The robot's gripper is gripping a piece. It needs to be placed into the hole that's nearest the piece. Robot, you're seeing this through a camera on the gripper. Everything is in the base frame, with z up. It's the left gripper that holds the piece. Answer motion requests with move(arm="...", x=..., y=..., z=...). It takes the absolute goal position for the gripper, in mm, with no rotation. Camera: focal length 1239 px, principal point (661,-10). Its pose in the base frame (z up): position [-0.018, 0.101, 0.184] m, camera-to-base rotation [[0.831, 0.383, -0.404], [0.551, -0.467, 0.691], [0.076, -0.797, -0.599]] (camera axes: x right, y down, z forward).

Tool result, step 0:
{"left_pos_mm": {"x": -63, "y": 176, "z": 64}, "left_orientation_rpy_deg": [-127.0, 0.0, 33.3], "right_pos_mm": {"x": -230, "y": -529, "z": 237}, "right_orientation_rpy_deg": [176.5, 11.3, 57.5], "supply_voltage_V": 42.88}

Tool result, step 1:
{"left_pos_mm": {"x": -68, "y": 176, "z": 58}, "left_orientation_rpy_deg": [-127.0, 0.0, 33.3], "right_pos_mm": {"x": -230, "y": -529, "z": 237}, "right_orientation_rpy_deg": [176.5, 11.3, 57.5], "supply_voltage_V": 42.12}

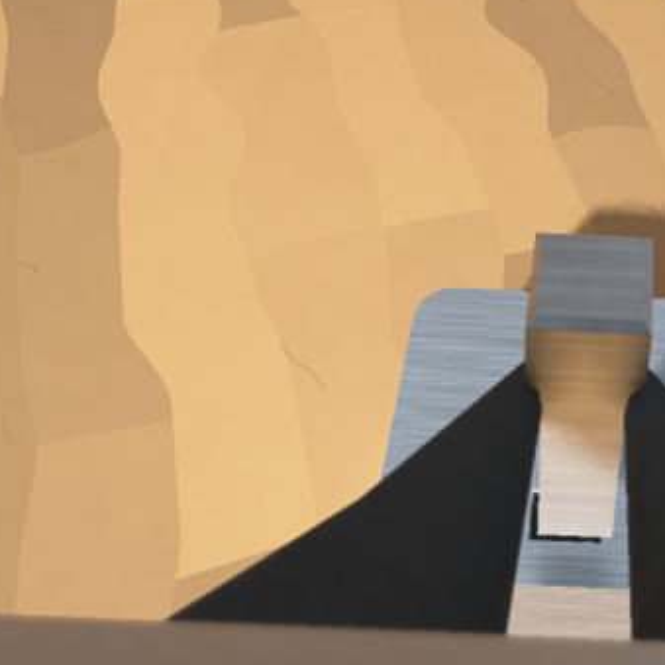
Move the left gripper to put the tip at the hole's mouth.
move(arm="left", x=-71, y=179, z=50)

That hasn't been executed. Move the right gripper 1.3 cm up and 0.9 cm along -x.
move(arm="right", x=-239, y=-529, z=250)

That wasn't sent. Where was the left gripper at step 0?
{"x": -63, "y": 176, "z": 64}
